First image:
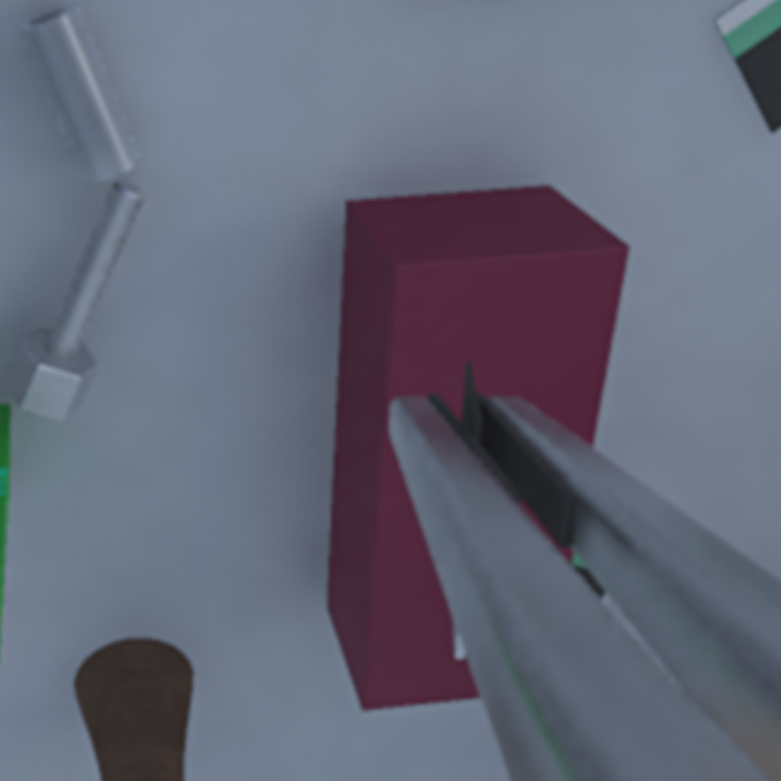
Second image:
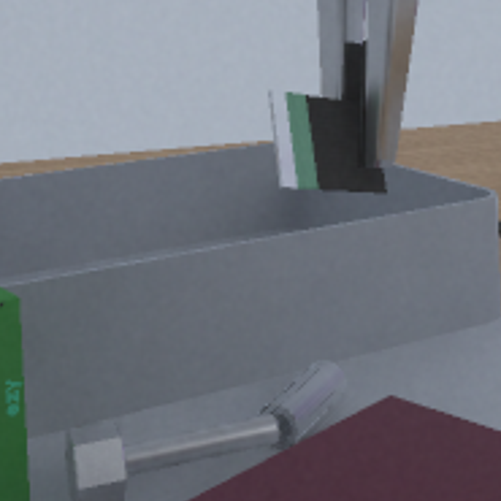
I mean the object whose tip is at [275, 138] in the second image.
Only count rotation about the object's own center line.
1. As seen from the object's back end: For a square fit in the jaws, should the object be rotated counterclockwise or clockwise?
Counterclockwise
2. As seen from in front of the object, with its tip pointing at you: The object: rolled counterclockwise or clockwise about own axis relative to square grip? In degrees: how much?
16 deg counterclockwise
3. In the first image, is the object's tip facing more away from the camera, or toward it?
Away
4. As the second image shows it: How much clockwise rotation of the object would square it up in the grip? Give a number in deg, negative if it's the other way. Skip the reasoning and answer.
16
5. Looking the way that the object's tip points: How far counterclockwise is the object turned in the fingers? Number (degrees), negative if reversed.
-16
